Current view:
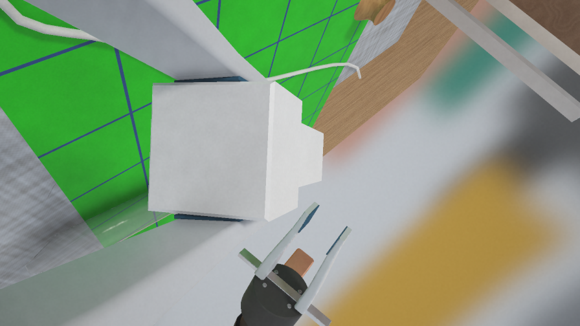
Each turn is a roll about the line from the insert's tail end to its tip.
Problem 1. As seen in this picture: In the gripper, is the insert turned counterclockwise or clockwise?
Clockwise
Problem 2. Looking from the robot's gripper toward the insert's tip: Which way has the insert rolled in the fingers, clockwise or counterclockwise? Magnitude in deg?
3° clockwise
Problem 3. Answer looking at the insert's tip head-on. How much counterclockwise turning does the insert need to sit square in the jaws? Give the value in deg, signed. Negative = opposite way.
-3
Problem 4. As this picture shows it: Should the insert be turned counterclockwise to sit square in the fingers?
Yes
